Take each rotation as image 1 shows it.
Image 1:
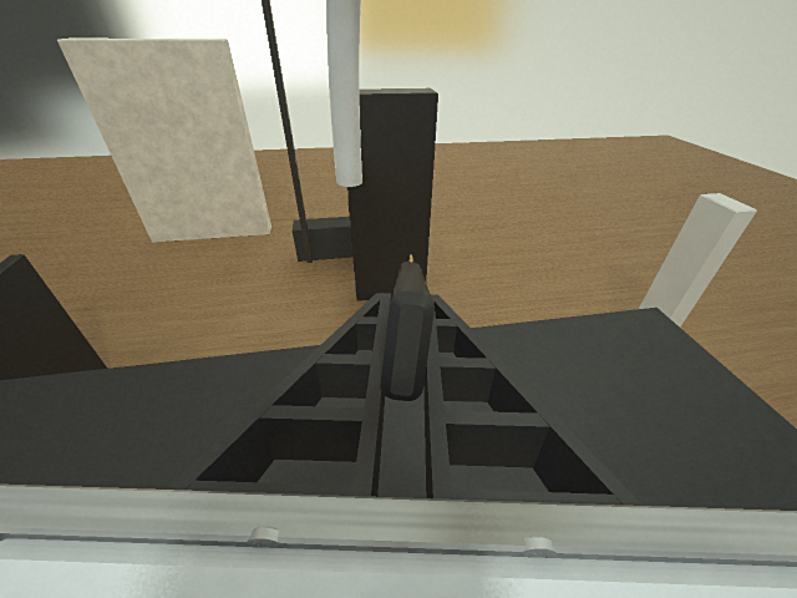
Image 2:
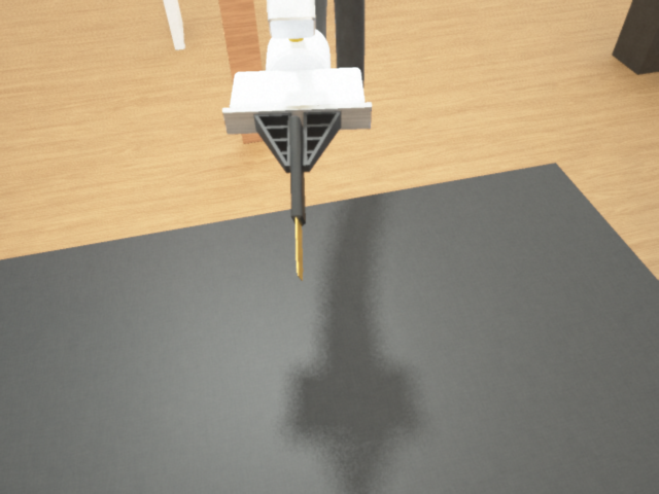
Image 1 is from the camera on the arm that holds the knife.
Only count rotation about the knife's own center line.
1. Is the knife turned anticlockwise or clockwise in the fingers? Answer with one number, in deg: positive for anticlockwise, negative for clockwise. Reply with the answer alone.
-6
